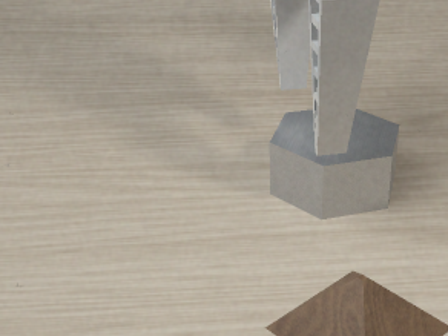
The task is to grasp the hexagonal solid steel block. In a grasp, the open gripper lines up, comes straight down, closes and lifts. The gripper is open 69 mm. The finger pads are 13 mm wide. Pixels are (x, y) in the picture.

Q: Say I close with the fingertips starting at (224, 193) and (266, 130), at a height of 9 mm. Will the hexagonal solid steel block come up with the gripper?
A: No.
